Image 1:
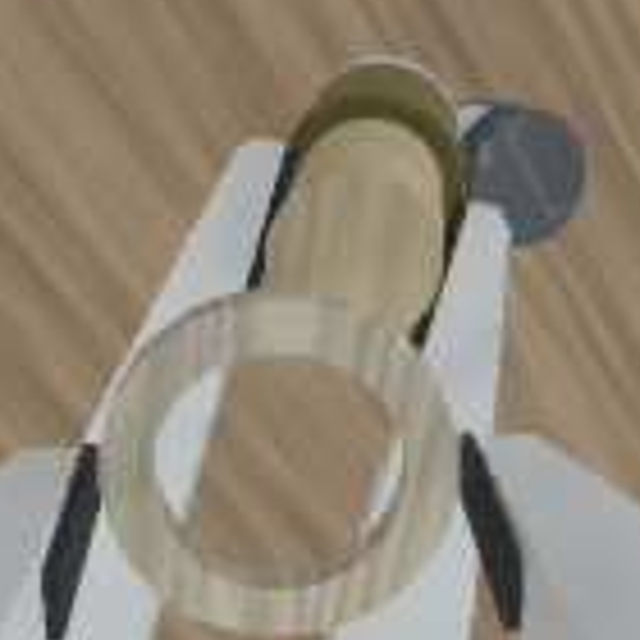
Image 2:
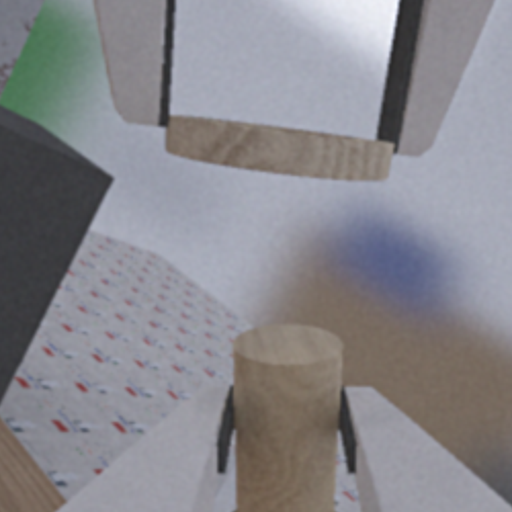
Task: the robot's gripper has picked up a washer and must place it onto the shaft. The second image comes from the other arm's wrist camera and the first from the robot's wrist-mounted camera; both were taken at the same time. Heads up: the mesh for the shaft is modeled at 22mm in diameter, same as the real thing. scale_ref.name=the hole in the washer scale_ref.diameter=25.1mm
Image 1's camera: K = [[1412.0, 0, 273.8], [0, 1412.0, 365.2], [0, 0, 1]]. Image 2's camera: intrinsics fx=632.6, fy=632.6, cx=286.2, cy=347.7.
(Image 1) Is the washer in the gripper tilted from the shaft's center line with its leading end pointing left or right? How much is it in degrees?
left, 6 degrees
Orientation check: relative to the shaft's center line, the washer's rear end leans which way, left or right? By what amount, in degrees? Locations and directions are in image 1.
right, 6 degrees
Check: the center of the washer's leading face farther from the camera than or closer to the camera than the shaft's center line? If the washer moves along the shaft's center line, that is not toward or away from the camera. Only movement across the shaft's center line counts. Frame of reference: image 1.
farther
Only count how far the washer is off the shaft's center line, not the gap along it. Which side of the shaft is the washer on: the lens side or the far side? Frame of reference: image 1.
the far side
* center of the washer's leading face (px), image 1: [278, 455]
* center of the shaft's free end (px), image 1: [353, 260]
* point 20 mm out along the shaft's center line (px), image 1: [343, 303]
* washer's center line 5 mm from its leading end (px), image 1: [279, 473]
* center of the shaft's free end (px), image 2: [287, 343]
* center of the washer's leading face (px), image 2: [277, 163]
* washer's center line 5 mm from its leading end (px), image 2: [281, 131]
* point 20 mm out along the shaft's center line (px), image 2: [289, 244]
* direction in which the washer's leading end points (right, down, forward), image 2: [-0.12, 0.93, 0.35]
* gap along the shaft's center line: 35.8 mm
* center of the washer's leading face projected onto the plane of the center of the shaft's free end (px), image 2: [275, 368]
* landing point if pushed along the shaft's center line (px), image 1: [308, 350]
